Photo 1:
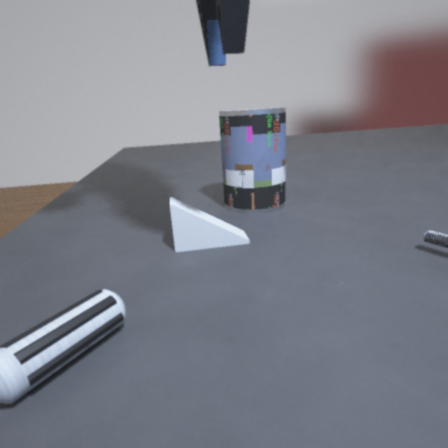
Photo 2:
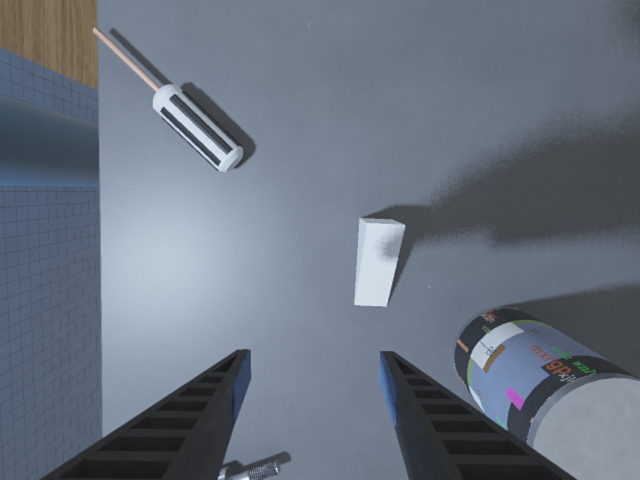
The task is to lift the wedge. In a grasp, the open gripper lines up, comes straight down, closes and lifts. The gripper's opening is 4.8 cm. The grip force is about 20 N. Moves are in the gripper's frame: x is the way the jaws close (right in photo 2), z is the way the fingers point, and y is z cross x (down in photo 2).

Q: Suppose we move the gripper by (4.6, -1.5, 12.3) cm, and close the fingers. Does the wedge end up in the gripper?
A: Yes
